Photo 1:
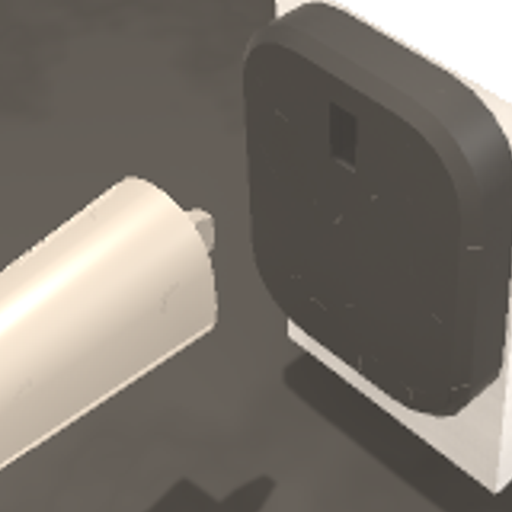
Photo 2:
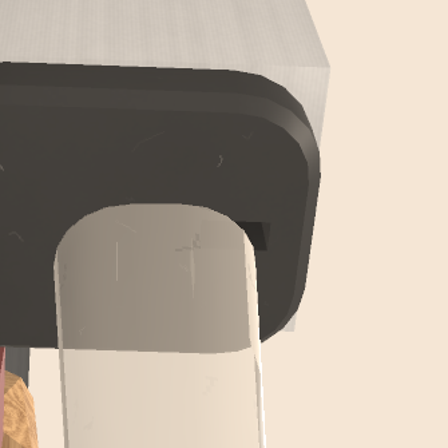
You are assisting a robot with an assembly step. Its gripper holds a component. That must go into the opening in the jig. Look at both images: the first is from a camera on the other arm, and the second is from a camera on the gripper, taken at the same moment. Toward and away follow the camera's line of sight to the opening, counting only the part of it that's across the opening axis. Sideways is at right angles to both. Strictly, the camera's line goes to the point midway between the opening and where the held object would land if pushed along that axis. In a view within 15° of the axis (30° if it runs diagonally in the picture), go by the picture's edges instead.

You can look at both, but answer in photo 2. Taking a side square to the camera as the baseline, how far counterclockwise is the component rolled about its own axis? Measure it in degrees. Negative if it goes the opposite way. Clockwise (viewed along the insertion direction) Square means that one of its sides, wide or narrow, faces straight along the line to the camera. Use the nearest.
-4

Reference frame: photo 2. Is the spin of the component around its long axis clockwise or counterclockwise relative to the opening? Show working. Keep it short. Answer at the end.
Across its leading end, its midline runs from (134, 228) to (169, 228)
Matched to the opening, that would run from (134, 227) to (169, 229)
So it's rolled about 2° counterclockwise
=> Counterclockwise

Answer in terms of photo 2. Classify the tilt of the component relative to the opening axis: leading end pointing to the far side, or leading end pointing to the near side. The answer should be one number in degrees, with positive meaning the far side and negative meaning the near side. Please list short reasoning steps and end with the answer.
If it were straight, the component would be seen about 34° from end-on
It's seen about 37° from end-on
Its rear end leans 37 - 34 = 3° to the far side, so its leading end points to the near side
=> -3

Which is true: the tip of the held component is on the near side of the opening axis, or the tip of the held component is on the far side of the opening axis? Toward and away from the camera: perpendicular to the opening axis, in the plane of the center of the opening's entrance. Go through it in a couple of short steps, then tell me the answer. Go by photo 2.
Photo 2: leading end at (152, 228), opening at (234, 235)
Photo 1: leading end at (208, 225), opening at (343, 137)
Let g be the gap along the axis, d the offset away from photo 2's camera, and s the offset to the right in photo 2
s ≈ -10.1 mm
In photo 2 it looks -2.3 mm out along the axis: 0.57 g + 0.82 d + 0.04 s = -2.3
In photo 1 it looks 20.0 mm out along the axis: 0.85 g - 0.41 d - 0.34 s = 20.0
Solving: g = 13.8 mm, d = -11.9 mm
=> Near side

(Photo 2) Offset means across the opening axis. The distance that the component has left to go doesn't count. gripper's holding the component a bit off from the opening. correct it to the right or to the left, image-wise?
to the right

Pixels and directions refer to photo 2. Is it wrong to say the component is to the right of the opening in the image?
Yes
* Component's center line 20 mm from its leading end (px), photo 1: (82, 315)
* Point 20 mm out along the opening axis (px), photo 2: (251, 331)
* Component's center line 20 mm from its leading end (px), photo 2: (159, 344)
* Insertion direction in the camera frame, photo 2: [0.00, -0.44, 0.90]
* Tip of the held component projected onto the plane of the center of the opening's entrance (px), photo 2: (148, 168)
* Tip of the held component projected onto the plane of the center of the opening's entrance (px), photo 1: (290, 173)

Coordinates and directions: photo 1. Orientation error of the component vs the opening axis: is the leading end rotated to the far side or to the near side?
Far side

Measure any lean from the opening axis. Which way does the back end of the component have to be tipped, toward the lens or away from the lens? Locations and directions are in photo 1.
Away from the lens
